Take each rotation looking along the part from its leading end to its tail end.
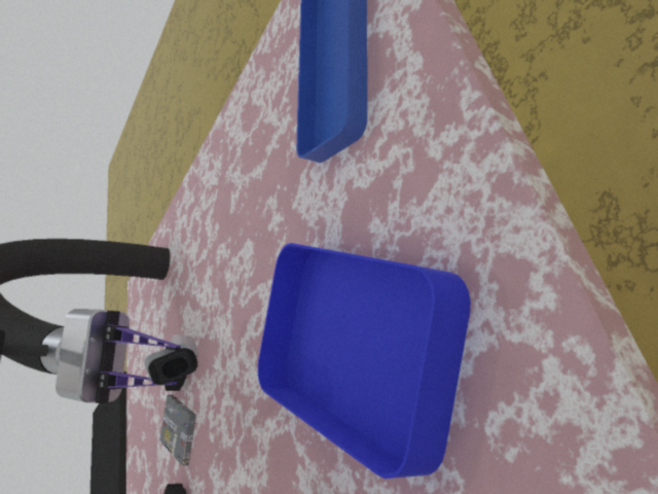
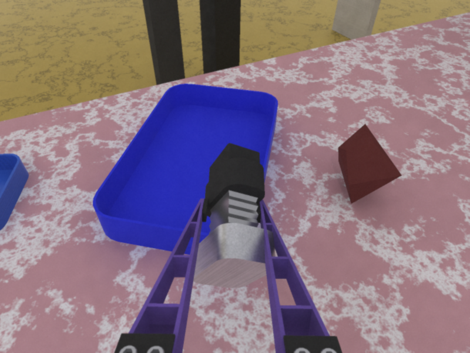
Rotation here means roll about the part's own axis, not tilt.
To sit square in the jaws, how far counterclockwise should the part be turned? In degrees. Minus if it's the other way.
-25.6
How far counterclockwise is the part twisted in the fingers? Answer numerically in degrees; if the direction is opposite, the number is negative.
+25.6
